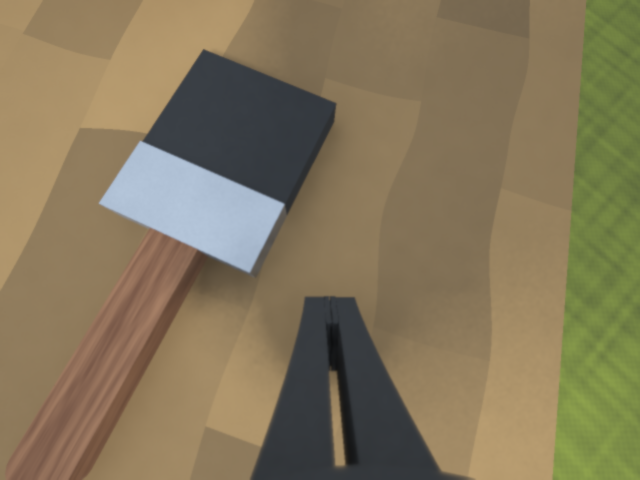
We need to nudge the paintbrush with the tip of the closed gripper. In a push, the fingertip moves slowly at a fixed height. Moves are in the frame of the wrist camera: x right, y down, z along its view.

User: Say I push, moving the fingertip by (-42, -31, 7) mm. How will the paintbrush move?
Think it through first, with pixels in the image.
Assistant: The push goes from (328, 318) to (209, 225).
In the image, it goes mostly left.
The center of mass is at (195, 216).
The push's line passes through the center of mass.
Pushing left, through the center of mass, slides it with almost no turn.
Answer: It slides along with almost no turn.
